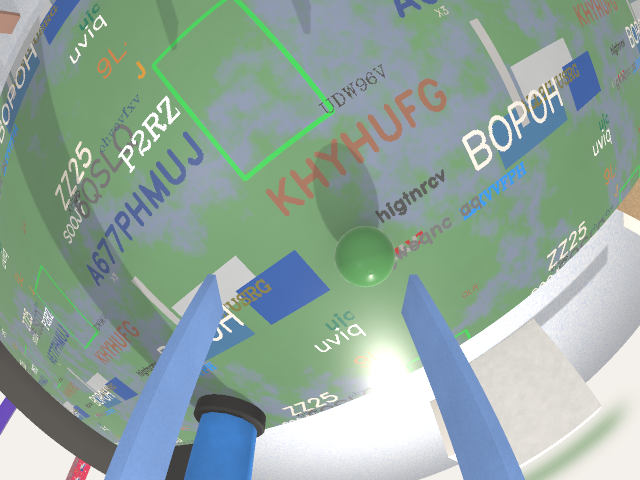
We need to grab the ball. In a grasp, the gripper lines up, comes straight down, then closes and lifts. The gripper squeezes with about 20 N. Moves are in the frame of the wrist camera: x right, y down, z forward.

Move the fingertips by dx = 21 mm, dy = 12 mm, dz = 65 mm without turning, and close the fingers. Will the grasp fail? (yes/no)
yes

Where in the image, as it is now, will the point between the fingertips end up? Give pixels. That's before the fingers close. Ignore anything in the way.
[347, 293]

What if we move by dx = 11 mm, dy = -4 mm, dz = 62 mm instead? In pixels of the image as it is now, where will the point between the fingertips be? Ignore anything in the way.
[332, 269]

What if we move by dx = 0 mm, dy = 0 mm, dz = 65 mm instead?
[315, 274]

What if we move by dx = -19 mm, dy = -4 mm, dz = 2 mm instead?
[263, 284]

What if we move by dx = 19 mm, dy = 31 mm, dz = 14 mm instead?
[353, 352]

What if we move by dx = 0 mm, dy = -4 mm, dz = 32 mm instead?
[314, 275]

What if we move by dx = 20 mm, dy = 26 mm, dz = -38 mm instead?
[379, 408]

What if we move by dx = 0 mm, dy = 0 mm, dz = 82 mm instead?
[315, 271]

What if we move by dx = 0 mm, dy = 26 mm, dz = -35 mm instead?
[309, 404]
